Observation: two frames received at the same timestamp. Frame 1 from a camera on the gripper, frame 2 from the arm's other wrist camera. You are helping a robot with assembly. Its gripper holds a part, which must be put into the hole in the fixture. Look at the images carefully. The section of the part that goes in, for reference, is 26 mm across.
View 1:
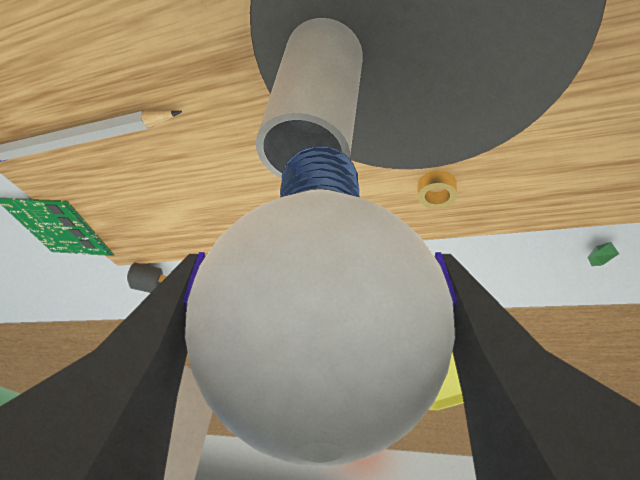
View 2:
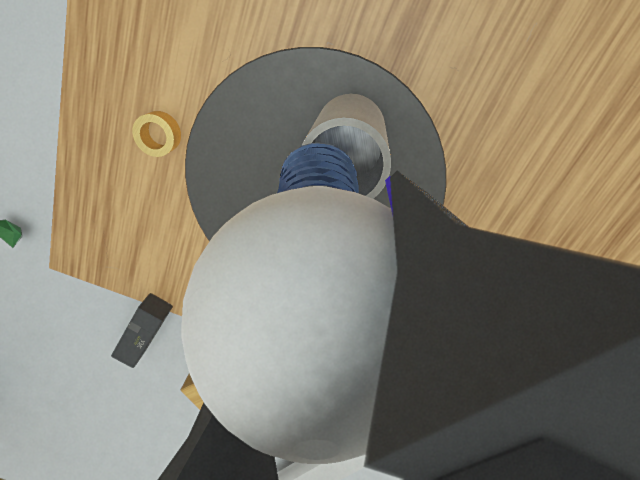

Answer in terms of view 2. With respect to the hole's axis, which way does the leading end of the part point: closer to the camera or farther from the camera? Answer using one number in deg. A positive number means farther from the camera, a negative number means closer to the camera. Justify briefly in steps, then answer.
Leading end at [318, 175]
50 mm back along its center line: [317, 284]
If it were straight, that would be at [294, 242]
The difference has a component of 38.9 px farther from the camera
At about 3.61 px/mm, that's 38.9 / 3.61 = 10.8 mm
Its rear end leans asin(10.8 / 50) = 12° that way, so its leading end points closer to the camera
=> -12

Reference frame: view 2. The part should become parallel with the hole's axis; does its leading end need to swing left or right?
Right

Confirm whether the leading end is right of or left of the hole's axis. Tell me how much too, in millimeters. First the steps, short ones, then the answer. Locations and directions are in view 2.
Leading end at [318, 175], hole at [343, 165]
Gap along the axis ≈ 6.0 mm
Pushed straight in, it lands at [320, 169]
Its miss has a component of 21.8 px left
Scale that way ≈ 2.88 px/mm
Offset = 21.8 / 2.88 = 7.6 mm
=> 7.6 mm left

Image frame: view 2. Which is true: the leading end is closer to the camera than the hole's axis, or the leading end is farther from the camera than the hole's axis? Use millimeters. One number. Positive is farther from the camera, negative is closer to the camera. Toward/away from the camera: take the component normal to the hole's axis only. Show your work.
View 2: leading end at [318, 175], hole at [343, 165]
View 1: leading end at [319, 178], hole at [302, 152]
Let g be the gap along the axis, d the offset away from view 2's camera, and s the offset to the right in view 2
s ≈ -7.6 mm
In view 2 it looks 4.7 mm out along the axis: 0.29 g + 0.95 d + 0.09 s = 4.7
In view 1 it looks 6.9 mm out along the axis: 0.69 g - 0.43 d - 0.58 s = 6.9
Solving: g = 6.0 mm, d = 3.8 mm
=> +3.8
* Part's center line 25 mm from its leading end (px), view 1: [319, 224]
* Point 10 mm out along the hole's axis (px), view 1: [297, 173]
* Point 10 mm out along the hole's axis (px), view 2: [342, 174]
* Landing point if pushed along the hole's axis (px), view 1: [322, 165]

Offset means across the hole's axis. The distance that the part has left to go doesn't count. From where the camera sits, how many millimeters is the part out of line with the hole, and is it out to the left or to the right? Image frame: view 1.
7.5 mm, to the right

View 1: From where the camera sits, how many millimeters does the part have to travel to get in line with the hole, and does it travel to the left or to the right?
7.5 mm, to the left
